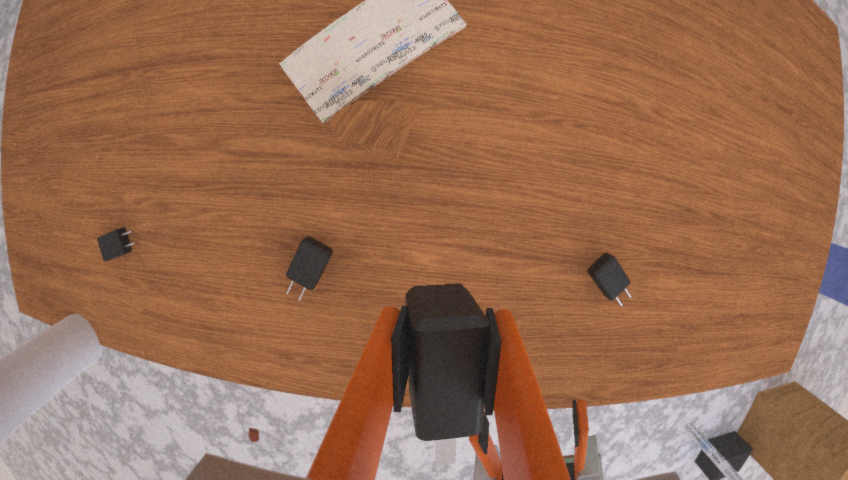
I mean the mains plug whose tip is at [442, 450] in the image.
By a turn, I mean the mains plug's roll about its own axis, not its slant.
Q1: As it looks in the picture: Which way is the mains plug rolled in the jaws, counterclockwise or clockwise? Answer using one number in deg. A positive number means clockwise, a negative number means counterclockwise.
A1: -10.8
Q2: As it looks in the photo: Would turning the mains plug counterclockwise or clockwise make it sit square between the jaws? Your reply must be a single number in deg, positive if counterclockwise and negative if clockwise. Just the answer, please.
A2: -10.8
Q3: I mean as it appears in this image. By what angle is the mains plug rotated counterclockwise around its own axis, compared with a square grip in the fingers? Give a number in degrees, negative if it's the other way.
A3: 10.8
